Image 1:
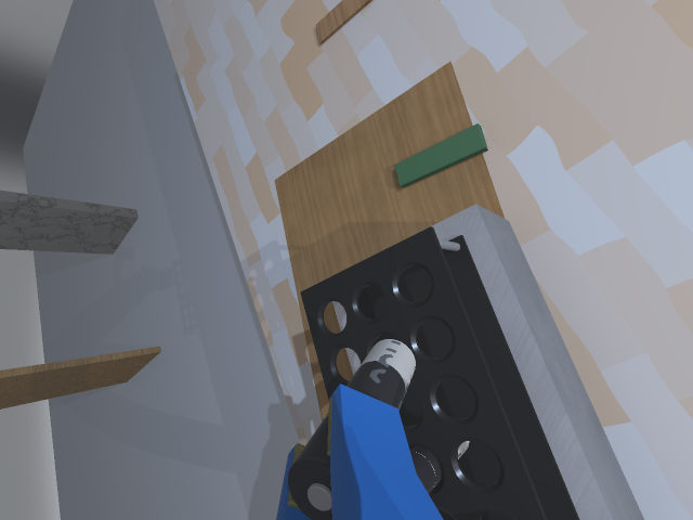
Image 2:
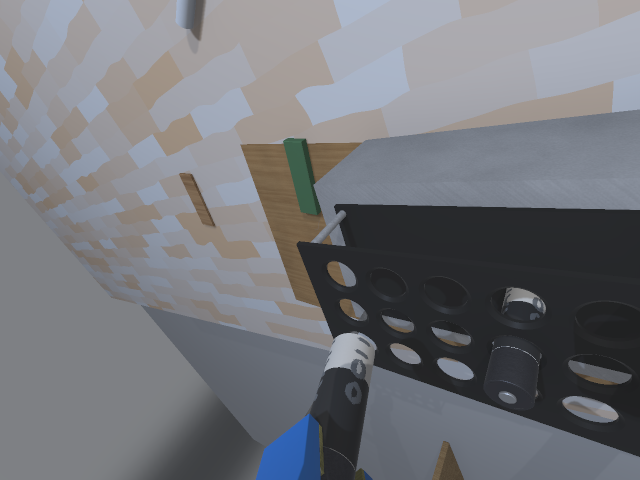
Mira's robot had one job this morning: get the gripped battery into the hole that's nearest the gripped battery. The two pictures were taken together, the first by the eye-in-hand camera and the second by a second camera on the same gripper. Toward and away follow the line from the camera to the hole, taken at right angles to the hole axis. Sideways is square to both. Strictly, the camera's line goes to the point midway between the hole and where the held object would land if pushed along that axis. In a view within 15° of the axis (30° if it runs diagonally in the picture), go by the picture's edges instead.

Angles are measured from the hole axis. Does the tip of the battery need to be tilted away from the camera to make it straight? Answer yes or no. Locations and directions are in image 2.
no

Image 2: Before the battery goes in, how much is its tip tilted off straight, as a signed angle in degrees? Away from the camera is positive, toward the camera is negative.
+17.5°

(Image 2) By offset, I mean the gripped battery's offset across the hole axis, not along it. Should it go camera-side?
No.

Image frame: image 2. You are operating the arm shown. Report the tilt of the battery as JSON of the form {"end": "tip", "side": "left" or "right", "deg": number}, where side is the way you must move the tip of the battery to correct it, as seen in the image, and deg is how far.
{"end": "tip", "side": "right", "deg": 11.9}

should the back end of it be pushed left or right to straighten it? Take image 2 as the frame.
left

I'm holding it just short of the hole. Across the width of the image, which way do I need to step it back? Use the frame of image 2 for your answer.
To the left.

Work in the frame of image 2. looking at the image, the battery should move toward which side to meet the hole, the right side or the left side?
the left side
